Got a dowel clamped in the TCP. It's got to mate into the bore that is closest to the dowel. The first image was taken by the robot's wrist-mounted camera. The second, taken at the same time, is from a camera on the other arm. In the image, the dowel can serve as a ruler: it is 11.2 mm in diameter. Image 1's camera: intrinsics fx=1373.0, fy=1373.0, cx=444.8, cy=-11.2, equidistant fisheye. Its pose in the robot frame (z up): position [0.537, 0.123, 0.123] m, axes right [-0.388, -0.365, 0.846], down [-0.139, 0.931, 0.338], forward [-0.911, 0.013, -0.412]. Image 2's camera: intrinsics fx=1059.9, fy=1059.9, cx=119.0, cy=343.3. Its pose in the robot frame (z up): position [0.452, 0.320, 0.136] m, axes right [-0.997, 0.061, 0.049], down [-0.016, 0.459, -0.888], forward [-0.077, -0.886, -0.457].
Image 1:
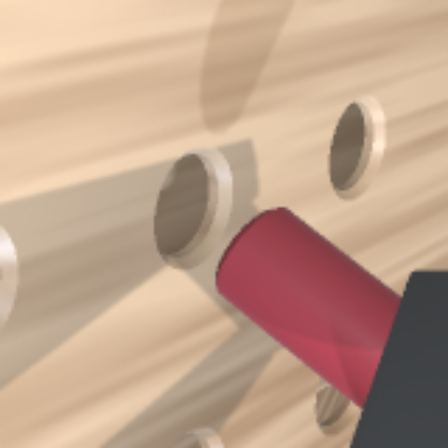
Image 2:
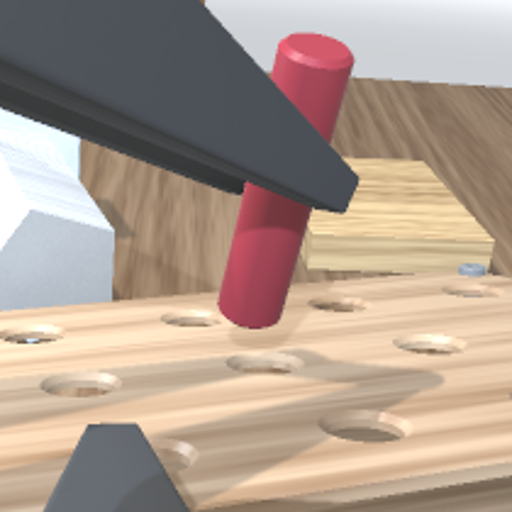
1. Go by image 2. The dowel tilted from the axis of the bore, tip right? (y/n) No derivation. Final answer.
no
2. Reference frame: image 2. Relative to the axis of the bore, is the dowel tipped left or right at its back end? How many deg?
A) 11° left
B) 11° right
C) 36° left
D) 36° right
B
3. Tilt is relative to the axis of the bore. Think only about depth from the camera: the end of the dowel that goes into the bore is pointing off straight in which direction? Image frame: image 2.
Away from the camera
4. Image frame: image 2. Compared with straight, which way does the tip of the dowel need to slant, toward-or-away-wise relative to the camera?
Toward the camera
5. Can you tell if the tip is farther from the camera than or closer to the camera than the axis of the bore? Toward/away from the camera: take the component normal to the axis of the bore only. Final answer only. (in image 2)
closer
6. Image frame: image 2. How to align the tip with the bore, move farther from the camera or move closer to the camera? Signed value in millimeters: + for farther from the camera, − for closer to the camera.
2.5
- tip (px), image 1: [247, 246]
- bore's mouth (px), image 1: [194, 208]
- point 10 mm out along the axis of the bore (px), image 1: [270, 229]
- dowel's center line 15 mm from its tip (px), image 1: [359, 335]
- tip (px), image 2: [248, 312]
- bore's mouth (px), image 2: [265, 363]
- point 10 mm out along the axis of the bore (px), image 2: [266, 308]
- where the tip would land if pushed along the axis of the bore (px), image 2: [247, 366]
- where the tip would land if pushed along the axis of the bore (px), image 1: [172, 224]
